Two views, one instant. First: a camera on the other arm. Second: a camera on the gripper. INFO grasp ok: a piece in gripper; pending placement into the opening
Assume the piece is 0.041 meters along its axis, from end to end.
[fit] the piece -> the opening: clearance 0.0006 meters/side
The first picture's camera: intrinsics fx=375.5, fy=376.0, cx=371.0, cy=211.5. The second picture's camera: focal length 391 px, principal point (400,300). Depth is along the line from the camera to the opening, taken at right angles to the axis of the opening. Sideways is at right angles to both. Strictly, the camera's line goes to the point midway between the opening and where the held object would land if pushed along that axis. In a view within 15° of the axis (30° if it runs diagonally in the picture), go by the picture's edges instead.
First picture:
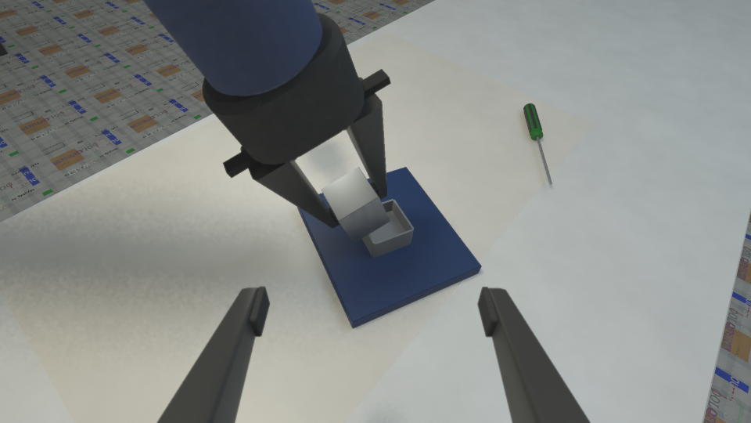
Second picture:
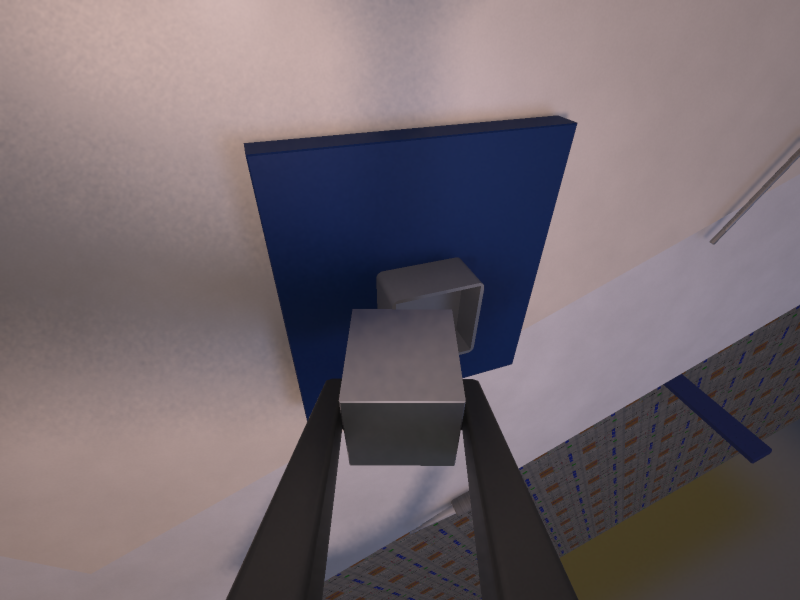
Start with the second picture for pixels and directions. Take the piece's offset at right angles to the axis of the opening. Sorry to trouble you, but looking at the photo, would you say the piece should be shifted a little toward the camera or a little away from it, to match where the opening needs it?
away
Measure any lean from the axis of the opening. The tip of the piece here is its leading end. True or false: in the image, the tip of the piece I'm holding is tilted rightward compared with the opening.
True
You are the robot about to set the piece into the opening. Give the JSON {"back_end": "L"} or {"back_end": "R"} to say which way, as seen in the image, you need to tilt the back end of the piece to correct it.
{"back_end": "R"}
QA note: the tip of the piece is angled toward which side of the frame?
Right
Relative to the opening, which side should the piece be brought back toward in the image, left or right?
Right
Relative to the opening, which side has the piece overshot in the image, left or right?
Left
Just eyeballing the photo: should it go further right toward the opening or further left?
It should go further right.
